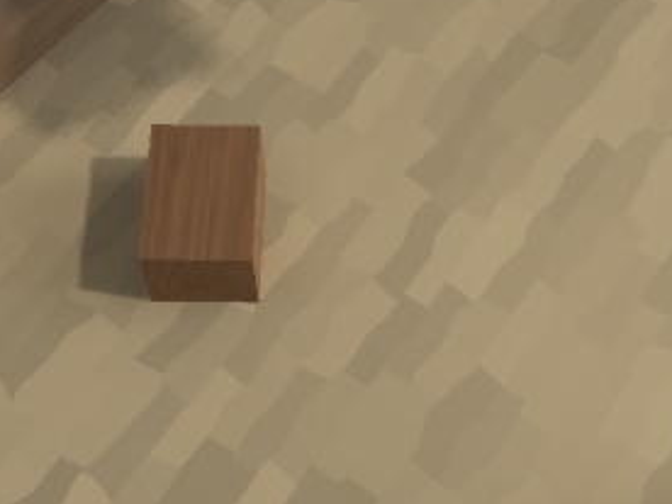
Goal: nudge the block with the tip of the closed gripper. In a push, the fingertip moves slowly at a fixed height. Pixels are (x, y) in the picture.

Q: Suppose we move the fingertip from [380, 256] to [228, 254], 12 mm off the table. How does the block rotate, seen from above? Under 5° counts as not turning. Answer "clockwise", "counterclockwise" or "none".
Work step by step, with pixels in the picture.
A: In the picture, it goes mostly left.
The center of mass is at [205, 214].
The push's line passes below the center of mass.
Pushing left, below the center of mass, turns it clockwise.
Answer: clockwise
